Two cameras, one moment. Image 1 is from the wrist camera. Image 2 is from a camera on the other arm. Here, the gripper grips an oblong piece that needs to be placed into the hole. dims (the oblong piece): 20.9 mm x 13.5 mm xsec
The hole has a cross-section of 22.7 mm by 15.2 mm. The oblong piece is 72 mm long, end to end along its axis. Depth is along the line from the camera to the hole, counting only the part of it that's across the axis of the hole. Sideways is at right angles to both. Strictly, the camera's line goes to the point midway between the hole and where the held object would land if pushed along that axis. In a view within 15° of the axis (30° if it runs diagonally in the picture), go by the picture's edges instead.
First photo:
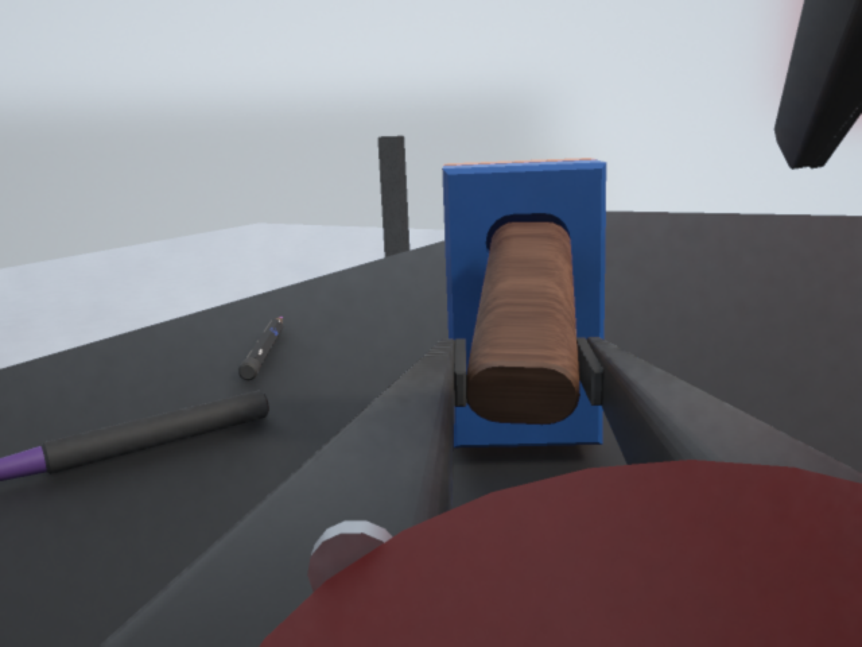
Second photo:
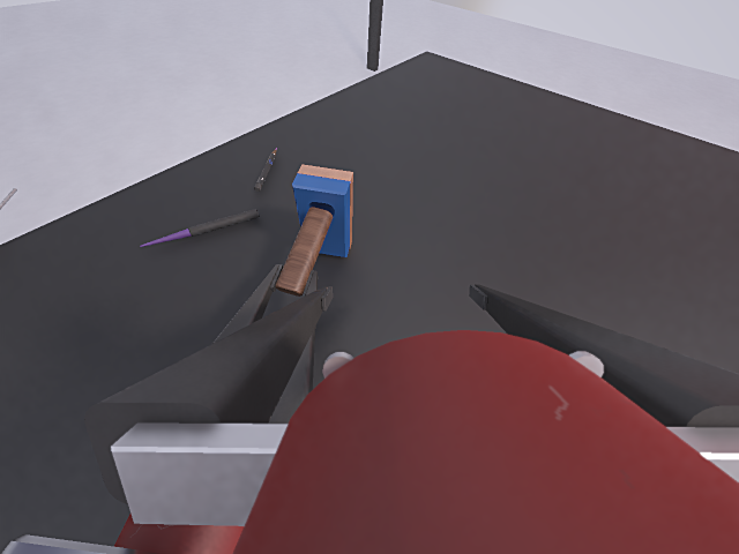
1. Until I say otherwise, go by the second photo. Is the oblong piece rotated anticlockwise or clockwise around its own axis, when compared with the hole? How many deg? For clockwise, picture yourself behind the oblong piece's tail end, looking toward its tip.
1° clockwise
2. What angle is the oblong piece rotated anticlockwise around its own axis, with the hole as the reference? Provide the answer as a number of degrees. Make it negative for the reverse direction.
-1
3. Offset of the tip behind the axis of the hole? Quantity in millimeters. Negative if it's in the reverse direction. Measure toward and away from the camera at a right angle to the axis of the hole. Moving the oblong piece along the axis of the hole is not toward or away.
0.3
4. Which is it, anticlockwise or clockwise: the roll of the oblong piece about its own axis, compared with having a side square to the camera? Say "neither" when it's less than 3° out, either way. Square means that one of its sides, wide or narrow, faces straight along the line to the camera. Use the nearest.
anticlockwise
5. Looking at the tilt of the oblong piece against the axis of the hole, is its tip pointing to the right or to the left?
right
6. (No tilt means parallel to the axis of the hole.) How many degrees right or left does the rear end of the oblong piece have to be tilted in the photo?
2° right.
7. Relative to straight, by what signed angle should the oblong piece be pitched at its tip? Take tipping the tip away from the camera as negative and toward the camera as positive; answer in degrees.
-15°
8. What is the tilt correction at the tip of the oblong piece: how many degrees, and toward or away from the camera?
15° away from the camera
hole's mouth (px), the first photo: (528, 241)
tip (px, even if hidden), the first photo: (530, 245)
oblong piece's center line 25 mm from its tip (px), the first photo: (528, 285)
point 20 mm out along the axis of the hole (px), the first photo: (535, 253)
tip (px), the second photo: (321, 213)
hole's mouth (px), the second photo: (321, 209)
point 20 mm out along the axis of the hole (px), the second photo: (315, 226)
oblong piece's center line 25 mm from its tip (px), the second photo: (310, 238)
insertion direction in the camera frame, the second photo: [0.15, -0.81, 0.57]
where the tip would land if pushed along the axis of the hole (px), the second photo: (322, 210)
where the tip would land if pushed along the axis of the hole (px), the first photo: (529, 243)
